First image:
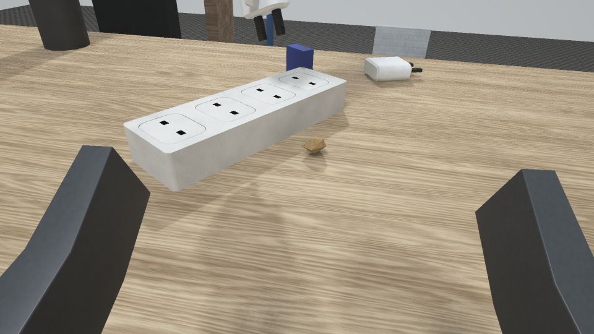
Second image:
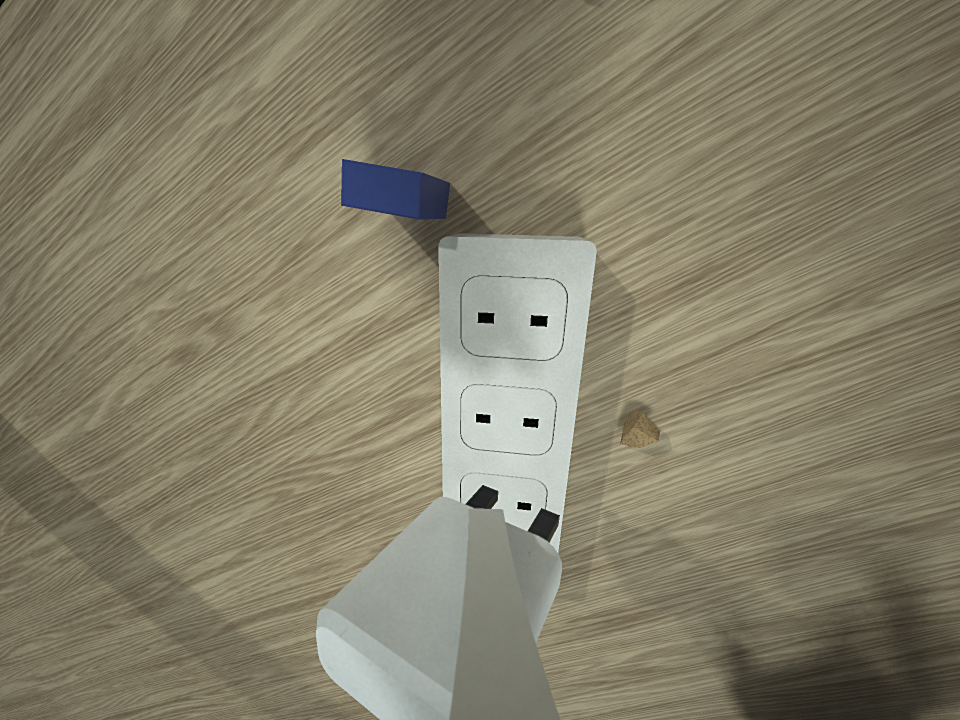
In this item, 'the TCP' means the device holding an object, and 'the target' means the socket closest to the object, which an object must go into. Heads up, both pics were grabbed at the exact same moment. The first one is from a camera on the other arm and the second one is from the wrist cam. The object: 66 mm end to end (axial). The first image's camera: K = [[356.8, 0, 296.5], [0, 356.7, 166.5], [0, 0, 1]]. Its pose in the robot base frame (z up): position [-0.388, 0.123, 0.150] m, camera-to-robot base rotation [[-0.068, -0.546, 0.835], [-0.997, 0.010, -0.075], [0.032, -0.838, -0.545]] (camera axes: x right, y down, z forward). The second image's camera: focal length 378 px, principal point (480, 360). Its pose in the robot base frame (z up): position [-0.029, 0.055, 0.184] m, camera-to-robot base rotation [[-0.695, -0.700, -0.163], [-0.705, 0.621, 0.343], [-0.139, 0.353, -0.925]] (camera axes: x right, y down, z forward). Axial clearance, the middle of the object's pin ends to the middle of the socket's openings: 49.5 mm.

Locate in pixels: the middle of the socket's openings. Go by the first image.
(268, 93)
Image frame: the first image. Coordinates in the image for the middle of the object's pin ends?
(272, 38)
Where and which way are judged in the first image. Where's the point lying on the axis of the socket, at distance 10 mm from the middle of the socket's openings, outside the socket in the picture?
(268, 82)
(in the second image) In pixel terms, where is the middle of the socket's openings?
(506, 420)
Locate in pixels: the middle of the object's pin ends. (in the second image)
(519, 503)
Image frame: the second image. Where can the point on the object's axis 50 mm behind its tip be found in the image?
(432, 627)
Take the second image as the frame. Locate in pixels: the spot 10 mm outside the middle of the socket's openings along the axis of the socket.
(505, 432)
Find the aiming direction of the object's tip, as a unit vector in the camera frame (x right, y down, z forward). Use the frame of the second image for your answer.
[0.49, -0.26, 0.83]
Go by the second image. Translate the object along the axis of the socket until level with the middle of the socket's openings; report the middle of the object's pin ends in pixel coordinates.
(524, 427)
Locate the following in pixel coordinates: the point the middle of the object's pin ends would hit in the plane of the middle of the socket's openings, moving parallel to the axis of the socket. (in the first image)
(272, 96)
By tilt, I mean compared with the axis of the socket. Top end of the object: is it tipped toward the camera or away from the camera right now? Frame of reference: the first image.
away
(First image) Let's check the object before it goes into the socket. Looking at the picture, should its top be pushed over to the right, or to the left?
Right
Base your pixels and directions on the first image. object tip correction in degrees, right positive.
-13
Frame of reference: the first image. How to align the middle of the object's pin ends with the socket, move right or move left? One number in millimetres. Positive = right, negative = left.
-3.5
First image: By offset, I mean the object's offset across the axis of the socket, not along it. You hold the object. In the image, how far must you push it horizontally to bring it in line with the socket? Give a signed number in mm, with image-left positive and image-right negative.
+3.5 mm
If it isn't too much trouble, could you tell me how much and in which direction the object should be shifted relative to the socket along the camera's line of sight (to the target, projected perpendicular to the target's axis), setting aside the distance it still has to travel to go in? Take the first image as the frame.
7.8 mm away from the camera
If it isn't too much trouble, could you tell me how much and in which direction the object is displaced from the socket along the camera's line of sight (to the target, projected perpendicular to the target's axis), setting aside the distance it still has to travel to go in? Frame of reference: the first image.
7.8 mm toward the camera
